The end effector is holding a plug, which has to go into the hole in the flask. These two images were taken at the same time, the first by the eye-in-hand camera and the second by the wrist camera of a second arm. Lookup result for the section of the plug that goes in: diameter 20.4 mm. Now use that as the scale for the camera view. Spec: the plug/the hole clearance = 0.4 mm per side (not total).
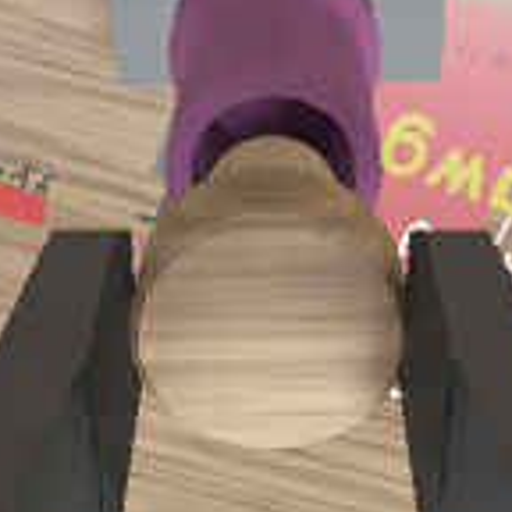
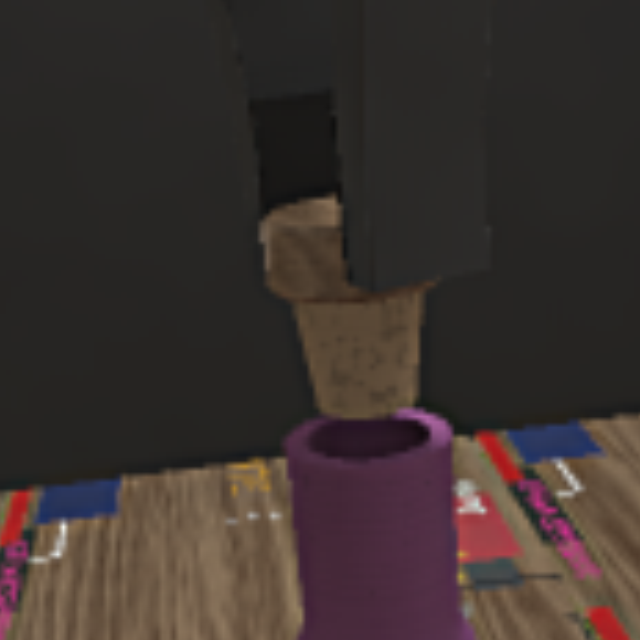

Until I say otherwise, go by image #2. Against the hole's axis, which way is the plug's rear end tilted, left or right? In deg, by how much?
0°

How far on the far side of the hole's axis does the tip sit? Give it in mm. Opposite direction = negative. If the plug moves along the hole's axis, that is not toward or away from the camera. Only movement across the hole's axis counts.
-0.1
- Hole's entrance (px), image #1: (273, 172)
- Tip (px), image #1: (271, 195)
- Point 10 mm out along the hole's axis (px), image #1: (273, 208)
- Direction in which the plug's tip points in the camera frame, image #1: [0.01, -0.57, 0.82]
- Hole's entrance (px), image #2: (367, 436)
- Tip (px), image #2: (366, 402)
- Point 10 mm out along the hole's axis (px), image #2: (363, 379)
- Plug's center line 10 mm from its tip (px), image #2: (362, 344)
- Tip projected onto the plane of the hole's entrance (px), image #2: (369, 436)
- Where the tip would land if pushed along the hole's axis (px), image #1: (271, 174)

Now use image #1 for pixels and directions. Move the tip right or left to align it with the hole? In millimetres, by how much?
0.2 mm right
